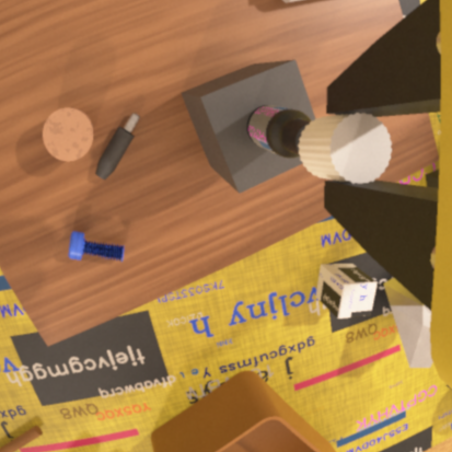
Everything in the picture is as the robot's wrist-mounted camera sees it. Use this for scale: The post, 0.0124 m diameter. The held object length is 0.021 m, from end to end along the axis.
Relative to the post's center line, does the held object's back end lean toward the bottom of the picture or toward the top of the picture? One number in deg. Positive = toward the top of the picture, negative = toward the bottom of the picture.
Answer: 7
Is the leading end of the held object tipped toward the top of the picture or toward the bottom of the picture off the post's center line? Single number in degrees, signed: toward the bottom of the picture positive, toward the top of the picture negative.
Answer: 7
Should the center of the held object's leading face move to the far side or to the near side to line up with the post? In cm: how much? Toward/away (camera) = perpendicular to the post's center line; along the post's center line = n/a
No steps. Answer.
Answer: Far side, 0.4 cm
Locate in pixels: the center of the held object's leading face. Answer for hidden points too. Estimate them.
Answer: [327, 147]
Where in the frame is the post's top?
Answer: [313, 140]
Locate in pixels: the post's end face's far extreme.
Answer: [328, 145]
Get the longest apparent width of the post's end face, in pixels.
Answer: 36 px
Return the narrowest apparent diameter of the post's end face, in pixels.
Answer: 33 px
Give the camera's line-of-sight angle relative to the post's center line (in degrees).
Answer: 25 degrees
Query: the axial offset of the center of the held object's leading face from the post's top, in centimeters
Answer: 1.9 cm
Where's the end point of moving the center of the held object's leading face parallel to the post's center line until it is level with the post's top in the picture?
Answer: [303, 139]
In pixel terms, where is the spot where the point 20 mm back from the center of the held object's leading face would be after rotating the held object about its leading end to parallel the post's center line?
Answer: [359, 158]
